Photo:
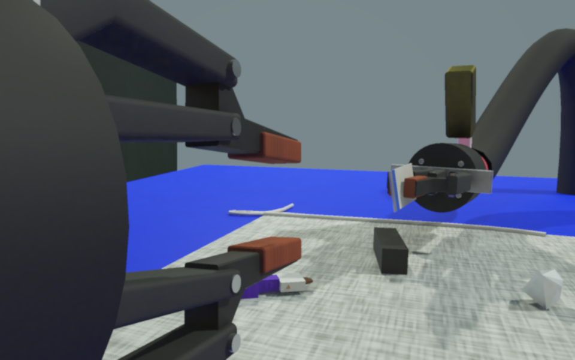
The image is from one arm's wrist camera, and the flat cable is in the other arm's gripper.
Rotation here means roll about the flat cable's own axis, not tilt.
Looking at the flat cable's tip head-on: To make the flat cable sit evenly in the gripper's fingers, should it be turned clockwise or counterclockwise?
clockwise
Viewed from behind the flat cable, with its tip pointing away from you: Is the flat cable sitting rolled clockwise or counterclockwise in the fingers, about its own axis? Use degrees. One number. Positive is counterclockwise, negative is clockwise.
-10
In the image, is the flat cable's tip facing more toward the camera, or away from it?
toward
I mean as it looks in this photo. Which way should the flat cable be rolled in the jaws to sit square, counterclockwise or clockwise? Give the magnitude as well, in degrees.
clockwise, 10°
